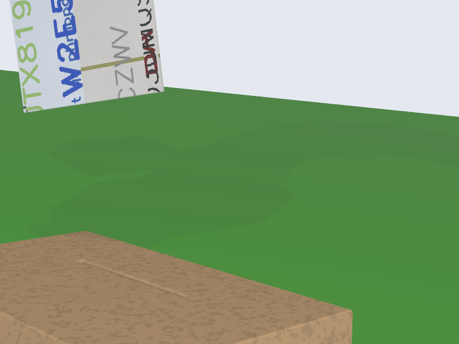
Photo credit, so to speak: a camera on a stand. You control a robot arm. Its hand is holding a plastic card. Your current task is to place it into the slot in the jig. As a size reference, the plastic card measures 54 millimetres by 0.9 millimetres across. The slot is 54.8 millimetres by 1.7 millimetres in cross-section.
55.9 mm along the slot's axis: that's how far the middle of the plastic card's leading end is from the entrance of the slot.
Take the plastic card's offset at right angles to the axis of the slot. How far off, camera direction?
15.4 mm too close to the camera.
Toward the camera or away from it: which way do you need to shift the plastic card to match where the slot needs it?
Away
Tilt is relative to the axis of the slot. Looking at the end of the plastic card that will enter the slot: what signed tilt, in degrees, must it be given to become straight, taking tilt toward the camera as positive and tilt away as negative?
-7°
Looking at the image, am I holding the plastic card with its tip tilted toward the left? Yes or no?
No
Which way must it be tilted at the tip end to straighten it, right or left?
left
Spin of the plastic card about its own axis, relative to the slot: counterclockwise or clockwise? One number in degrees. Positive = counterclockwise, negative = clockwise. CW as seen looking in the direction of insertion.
14
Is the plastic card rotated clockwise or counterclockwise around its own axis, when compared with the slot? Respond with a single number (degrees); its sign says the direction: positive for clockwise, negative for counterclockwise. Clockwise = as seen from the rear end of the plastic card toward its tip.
-14
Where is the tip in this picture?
(90,102)
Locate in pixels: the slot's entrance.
(129,276)
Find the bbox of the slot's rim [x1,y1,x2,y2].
[80, 260, 184, 295]
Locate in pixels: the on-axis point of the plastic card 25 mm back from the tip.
(79,15)
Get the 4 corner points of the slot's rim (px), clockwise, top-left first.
(80,261), (84,260), (184,294), (180,295)
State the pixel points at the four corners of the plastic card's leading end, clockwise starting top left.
(27,112), (158,92), (160,92), (29,112)
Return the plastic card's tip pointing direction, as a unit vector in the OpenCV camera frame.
[0.11, 0.99, 0.05]
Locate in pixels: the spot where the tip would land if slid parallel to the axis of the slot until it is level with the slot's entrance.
(91,291)
